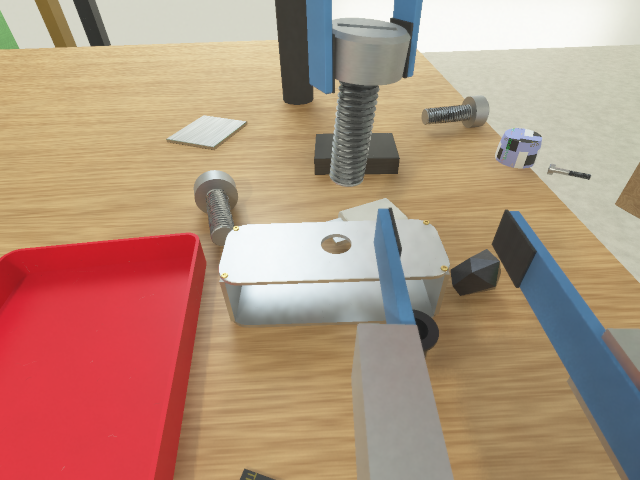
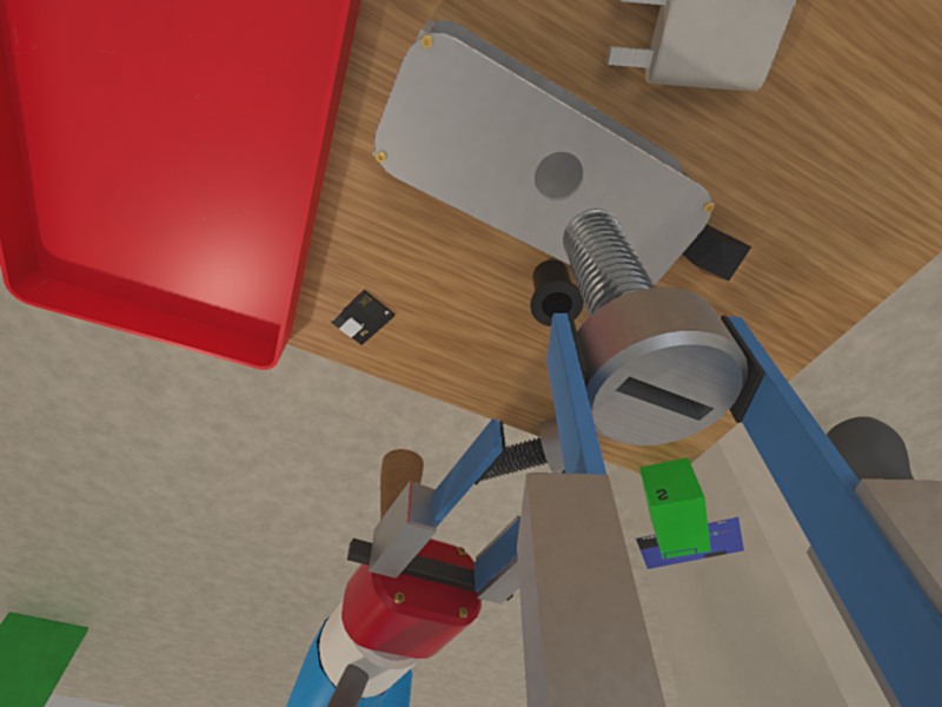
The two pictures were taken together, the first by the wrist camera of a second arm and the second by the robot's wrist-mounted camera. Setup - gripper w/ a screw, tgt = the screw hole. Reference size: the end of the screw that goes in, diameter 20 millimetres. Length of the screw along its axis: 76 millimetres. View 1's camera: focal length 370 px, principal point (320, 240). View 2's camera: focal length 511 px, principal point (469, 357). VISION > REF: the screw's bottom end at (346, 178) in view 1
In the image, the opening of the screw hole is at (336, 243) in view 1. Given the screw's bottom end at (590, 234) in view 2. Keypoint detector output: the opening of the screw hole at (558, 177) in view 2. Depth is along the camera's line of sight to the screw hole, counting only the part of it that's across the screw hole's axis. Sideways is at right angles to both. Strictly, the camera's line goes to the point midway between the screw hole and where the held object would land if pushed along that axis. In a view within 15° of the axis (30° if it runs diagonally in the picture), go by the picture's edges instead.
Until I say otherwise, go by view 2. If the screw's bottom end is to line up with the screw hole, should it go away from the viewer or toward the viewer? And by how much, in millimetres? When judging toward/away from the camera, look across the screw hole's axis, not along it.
toward, 4.5 mm
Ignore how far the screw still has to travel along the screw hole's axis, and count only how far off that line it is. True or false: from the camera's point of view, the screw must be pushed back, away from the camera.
False
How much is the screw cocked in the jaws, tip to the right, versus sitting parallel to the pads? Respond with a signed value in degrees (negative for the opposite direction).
-4
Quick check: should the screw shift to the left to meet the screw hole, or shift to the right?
It should shift to the left.
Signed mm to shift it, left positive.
3.3 mm
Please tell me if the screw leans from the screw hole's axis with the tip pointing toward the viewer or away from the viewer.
toward
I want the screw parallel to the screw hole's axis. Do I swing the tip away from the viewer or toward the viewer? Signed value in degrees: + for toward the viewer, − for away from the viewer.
-6
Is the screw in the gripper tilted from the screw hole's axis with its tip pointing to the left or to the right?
left
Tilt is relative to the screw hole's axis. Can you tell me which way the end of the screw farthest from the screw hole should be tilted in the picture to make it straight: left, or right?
Left
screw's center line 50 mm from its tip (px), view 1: (358, 88)
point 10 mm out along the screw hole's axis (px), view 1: (336, 231)
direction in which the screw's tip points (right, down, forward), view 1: [-0.07, 0.74, 0.67]
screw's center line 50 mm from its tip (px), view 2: (633, 327)
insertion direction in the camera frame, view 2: [0.01, -0.62, 0.78]
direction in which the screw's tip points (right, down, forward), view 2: [-0.05, -0.68, 0.73]
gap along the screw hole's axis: 49.1 mm
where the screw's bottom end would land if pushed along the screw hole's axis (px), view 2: (570, 183)
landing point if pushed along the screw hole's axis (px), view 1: (344, 243)
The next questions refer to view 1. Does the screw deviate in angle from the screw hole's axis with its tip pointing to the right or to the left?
left
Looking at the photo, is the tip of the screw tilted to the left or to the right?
To the left.
